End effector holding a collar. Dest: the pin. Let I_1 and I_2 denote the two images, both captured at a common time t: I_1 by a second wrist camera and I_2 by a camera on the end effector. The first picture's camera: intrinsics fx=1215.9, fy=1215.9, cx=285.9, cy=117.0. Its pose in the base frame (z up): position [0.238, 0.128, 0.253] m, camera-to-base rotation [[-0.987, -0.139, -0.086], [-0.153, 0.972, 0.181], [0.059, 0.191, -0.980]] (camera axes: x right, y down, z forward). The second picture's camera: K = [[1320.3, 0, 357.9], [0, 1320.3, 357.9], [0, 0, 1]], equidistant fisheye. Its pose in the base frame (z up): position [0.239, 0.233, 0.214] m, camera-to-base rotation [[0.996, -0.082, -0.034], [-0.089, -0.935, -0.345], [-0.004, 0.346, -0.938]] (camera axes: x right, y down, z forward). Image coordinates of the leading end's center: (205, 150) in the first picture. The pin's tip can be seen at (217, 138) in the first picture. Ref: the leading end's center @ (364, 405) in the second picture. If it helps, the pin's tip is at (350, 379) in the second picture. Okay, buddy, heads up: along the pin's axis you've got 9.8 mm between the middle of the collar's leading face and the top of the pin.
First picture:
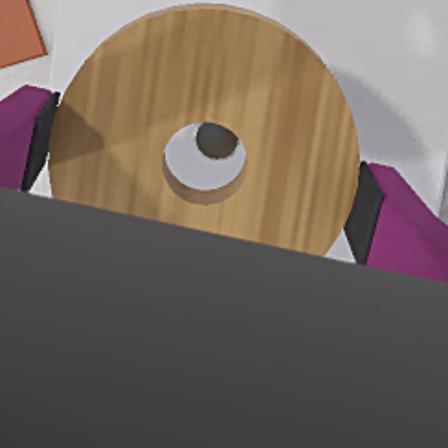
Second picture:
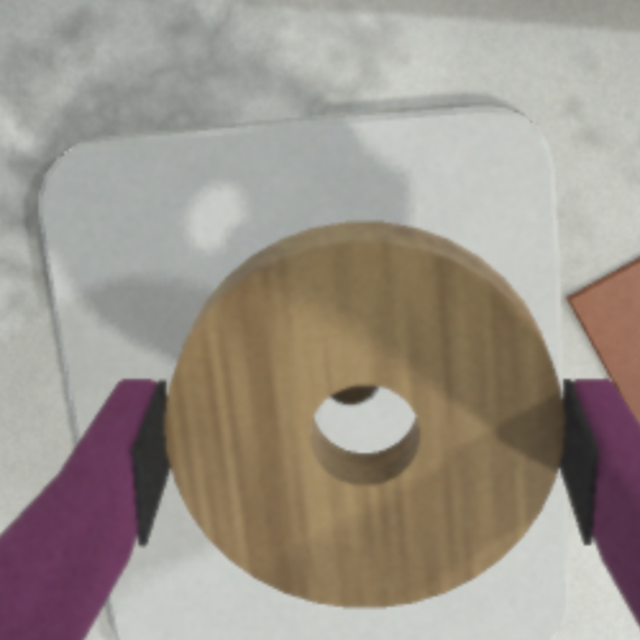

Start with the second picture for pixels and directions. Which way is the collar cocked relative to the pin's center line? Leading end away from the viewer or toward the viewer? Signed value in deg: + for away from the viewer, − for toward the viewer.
0
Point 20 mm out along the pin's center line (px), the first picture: (217, 165)
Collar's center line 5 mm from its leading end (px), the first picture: (205, 157)
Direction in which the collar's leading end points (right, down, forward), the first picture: [-0.06, -0.19, 0.98]
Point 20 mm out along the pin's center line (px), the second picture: (348, 440)
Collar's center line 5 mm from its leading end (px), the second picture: (364, 421)
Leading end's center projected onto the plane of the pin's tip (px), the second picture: (364, 377)
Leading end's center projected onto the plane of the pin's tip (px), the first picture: (205, 137)

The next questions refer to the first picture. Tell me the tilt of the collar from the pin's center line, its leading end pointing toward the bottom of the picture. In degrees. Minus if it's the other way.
0
